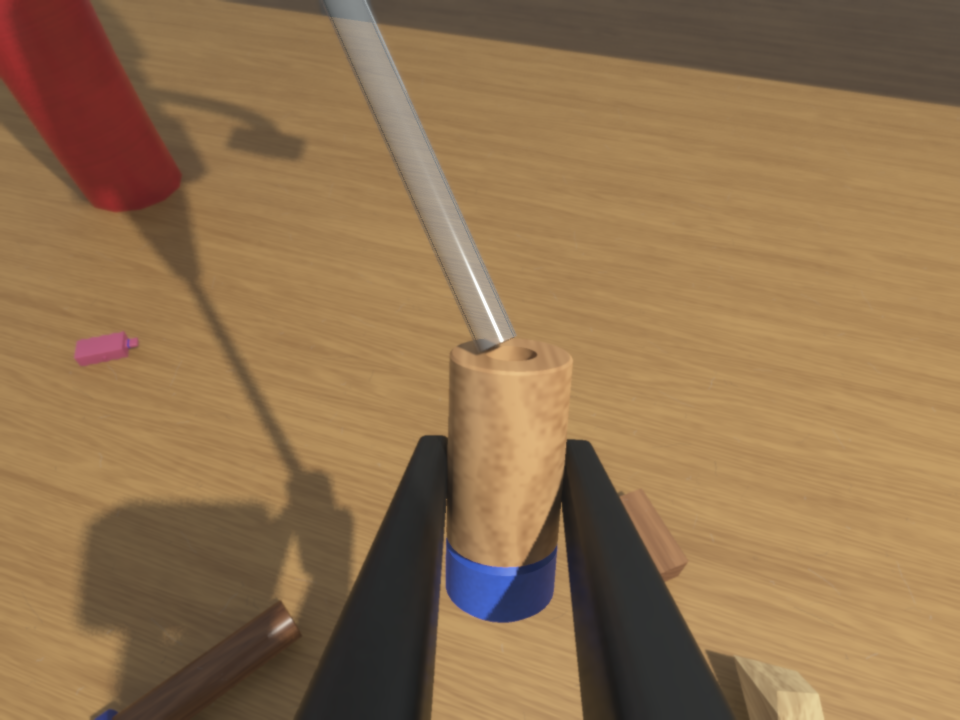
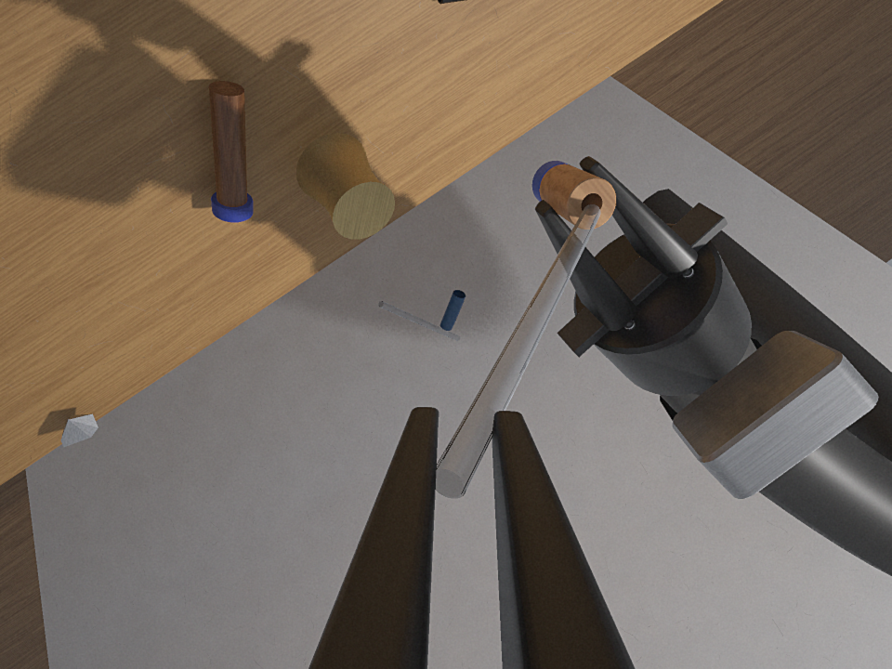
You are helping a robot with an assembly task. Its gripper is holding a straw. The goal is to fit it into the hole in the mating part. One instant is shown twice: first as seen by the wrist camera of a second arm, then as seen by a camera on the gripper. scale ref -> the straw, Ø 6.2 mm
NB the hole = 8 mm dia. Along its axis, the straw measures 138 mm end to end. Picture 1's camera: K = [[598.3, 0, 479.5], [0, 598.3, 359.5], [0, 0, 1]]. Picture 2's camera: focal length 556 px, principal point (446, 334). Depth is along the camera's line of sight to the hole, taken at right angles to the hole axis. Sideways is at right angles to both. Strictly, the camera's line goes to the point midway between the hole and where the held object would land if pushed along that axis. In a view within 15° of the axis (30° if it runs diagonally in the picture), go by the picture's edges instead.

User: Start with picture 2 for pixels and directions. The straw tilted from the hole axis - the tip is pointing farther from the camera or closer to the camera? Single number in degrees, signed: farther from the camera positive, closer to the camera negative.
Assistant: 26
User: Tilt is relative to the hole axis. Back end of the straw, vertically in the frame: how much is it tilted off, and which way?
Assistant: 19°, down
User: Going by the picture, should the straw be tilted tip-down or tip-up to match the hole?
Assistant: tip-down
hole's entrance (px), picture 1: (510, 353)
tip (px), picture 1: (497, 344)
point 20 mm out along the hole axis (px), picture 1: (517, 217)
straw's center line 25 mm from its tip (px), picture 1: (428, 190)
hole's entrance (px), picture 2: (591, 204)
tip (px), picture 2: (591, 212)
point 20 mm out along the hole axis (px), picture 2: (616, 217)
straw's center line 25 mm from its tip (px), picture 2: (578, 237)
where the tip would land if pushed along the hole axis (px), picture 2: (589, 211)
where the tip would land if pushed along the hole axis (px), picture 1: (497, 355)
